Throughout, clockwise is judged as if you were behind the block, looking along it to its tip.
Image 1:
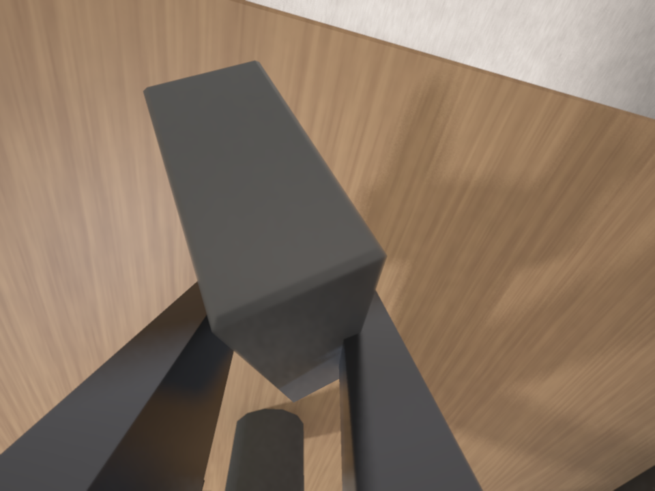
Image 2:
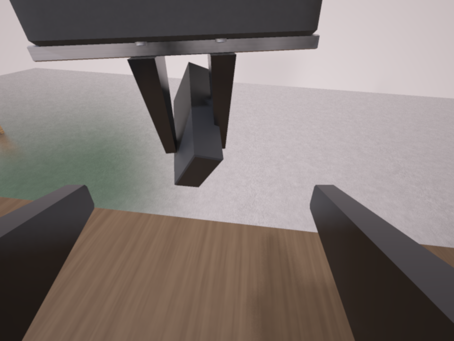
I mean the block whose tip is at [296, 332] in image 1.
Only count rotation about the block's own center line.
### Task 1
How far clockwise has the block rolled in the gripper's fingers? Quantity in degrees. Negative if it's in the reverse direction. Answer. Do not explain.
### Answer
-26

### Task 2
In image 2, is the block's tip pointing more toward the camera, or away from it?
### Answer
toward

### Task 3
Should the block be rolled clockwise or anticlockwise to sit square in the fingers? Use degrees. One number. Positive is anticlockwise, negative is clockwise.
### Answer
-26
